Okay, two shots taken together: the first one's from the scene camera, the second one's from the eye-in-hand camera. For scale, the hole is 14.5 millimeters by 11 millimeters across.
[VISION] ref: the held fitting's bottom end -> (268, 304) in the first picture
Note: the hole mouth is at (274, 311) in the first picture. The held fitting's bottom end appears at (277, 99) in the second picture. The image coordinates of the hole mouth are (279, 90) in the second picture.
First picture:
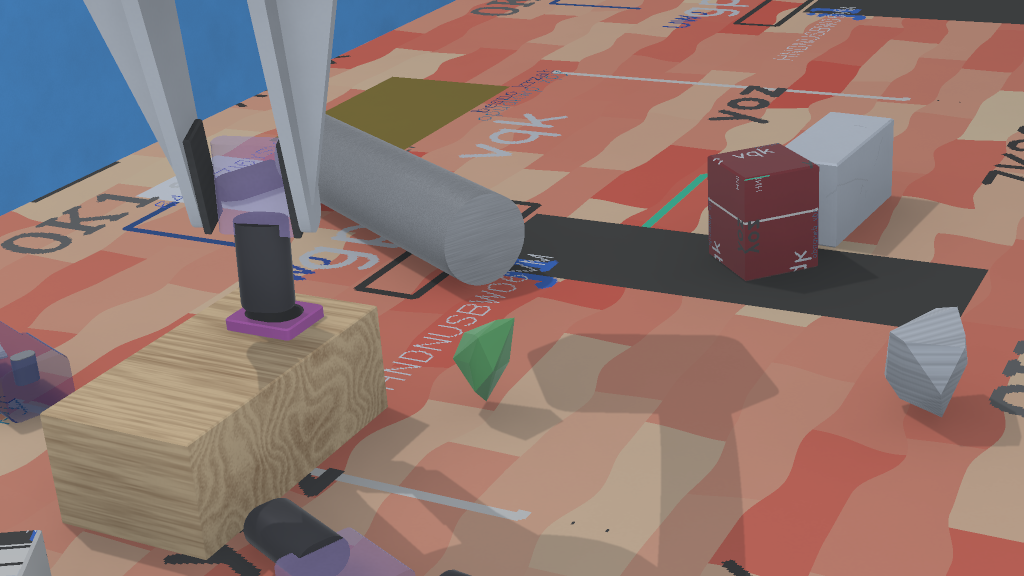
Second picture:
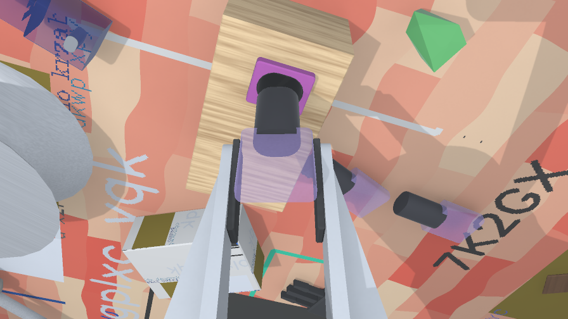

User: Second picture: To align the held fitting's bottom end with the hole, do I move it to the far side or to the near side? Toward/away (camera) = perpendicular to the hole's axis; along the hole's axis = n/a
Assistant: near side

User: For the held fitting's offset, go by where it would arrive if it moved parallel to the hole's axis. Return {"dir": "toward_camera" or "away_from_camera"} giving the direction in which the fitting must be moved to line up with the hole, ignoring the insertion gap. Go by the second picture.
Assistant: {"dir": "toward_camera"}

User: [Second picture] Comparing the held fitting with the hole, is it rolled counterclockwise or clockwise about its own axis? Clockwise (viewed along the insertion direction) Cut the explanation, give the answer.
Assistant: counterclockwise

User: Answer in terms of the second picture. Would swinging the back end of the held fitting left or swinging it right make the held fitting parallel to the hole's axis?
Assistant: left

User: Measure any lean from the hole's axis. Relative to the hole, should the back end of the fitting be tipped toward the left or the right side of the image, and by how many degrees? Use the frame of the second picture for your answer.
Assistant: Toward the left side, 3 degrees

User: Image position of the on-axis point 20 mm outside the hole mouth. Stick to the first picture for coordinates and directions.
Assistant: (263, 236)

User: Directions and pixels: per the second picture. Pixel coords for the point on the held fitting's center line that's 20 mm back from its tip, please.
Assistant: (276, 137)

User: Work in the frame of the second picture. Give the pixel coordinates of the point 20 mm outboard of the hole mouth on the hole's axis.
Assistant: (276, 126)

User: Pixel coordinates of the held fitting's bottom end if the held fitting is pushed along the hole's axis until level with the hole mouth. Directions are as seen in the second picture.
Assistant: (278, 95)

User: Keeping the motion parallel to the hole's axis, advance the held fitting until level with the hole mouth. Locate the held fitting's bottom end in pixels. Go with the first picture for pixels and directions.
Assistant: (269, 314)
